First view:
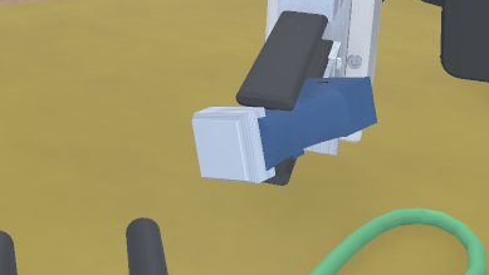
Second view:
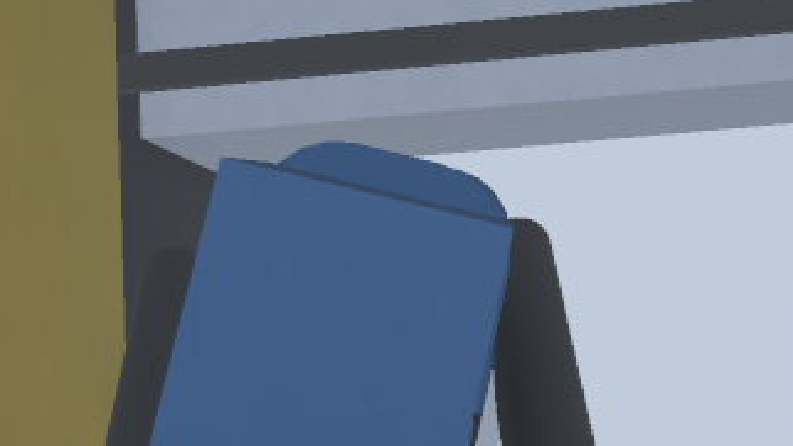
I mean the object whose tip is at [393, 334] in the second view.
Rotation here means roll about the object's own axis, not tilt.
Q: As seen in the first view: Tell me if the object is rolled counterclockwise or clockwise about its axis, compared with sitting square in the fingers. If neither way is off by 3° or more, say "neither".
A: counterclockwise

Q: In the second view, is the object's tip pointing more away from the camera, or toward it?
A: away

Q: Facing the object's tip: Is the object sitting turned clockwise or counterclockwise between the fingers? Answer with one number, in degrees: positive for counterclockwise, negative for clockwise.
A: 18

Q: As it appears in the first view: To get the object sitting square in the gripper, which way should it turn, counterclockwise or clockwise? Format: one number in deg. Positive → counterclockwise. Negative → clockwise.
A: -18

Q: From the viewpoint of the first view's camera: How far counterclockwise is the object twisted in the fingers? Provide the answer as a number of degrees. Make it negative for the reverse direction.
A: 18
